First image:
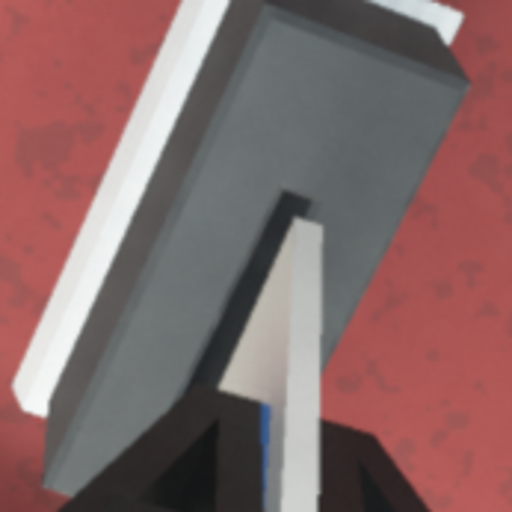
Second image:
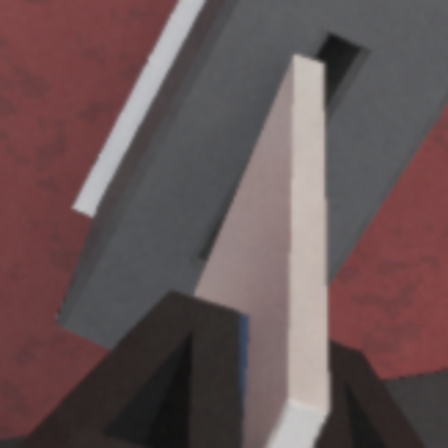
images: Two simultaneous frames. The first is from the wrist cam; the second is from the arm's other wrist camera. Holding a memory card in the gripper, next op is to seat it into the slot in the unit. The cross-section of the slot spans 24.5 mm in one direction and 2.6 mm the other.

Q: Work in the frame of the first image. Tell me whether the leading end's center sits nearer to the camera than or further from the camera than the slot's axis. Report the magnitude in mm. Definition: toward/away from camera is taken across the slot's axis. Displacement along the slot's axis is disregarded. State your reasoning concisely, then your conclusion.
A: The first image: leading end at (254, 340), slot at (236, 326)
The second image: leading end at (250, 195), slot at (274, 163)
Let g be the gap along the axis, d the offset away from the first image's camera, and s the offset to the right in the first image
s ≈ 1.3 mm
In the first image it looks 1.3 mm out along the axis: 0.51 g + 0.86 d - 0.01 s = 1.3
In the second image it looks 2.5 mm out along the axis: 0.67 g - 0.7 d + 0.22 s = 2.5
Solving: g = 3.0 mm, d = -0.3 mm
Final answer: 0.3 mm nearer

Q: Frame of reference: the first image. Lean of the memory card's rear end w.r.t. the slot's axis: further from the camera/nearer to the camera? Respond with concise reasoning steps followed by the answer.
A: Leading end at (254, 340)
10 mm back along its center line: (248, 423)
If it were straight, that would be at (266, 410)
The difference has a component of 11.0 px further from the camera
At about 11.29 px/mm, that's 11.0 / 11.29 = 1.0 mm
Its rear end leans asin(1.0 / 10) = 6° that way, so its leading end points nearer to the camera
Final answer: further

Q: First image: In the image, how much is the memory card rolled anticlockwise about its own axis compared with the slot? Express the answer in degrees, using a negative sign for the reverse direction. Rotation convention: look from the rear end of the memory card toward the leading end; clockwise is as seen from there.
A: 5
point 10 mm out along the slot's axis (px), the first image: (246, 393)
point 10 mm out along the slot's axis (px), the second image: (250, 265)
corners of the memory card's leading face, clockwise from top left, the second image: (294, 52), (322, 62), (209, 327), (183, 319)
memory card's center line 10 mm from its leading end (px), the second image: (244, 290)
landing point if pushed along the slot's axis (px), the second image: (257, 166)
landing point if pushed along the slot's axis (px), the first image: (251, 320)
